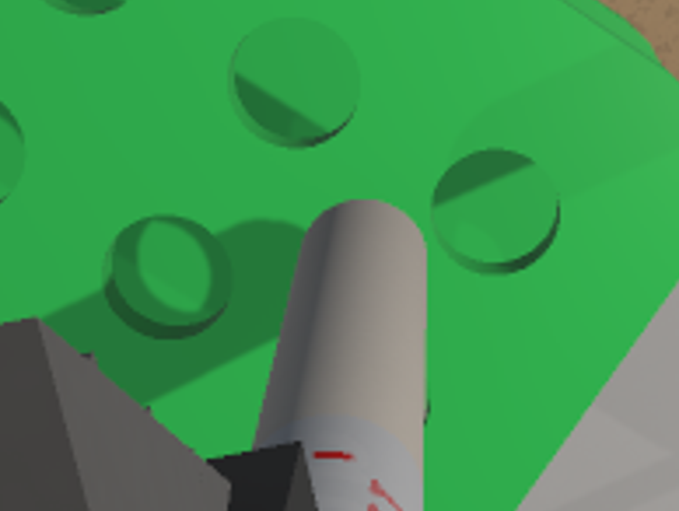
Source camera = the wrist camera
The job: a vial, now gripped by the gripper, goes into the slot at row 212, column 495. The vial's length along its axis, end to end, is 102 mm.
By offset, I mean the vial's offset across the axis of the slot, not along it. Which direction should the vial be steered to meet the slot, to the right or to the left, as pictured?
It should be steered to the right.
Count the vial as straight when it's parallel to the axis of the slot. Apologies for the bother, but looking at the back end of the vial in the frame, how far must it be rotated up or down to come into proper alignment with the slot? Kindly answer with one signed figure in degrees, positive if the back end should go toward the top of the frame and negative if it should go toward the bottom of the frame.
+4.5°
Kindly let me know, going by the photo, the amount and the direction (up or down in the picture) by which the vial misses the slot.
Down, 2.0 mm
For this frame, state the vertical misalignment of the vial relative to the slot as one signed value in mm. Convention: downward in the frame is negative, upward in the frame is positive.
-2.0 mm
